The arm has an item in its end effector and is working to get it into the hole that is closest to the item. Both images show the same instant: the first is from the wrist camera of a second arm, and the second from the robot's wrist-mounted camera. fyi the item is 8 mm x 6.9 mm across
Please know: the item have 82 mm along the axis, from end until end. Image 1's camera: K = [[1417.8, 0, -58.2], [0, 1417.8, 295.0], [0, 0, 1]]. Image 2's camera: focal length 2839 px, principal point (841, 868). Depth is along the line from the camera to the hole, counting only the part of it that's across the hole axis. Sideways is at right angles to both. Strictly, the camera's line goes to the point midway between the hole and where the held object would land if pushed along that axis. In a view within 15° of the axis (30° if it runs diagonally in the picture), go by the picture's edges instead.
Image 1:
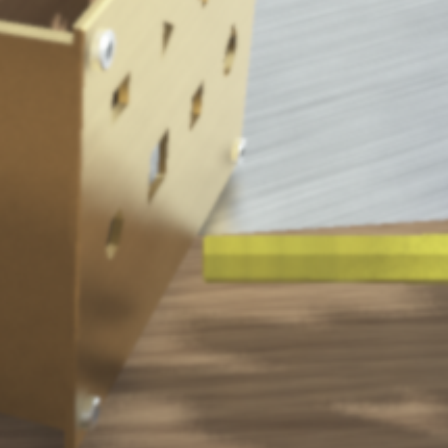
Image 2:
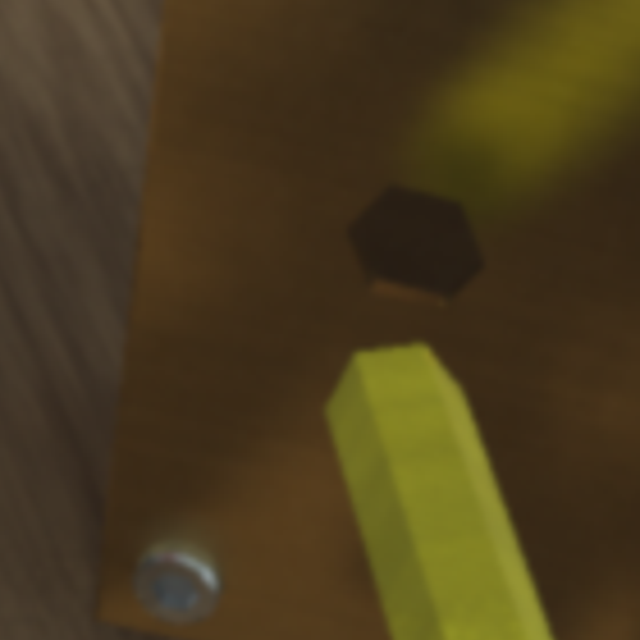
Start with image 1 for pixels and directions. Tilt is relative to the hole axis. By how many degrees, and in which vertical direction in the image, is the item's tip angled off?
12.4° down
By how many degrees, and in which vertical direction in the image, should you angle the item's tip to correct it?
12.4° up
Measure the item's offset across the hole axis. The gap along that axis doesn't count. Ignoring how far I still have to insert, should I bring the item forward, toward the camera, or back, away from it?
I should bring it forward.
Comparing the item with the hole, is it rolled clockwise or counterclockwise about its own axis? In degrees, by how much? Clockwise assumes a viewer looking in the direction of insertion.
counterclockwise, 13.6°
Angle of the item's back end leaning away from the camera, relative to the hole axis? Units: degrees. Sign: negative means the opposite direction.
13.7
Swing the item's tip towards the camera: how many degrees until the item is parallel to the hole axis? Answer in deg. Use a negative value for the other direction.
-13.7
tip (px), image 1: (203, 259)
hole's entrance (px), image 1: (114, 233)
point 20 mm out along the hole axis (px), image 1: (236, 260)
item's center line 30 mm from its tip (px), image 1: (398, 259)
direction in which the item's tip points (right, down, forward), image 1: [-0.99, 0.00, 0.14]
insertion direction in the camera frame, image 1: [-0.91, -0.22, 0.36]
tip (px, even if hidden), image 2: (392, 396)
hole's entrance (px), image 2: (415, 247)
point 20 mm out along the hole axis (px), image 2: (363, 411)
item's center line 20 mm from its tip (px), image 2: (456, 590)
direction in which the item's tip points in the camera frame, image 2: [-0.28, -0.64, 0.72]
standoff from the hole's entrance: 14.4 mm
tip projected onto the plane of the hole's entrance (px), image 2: (428, 279)
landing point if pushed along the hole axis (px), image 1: (116, 240)
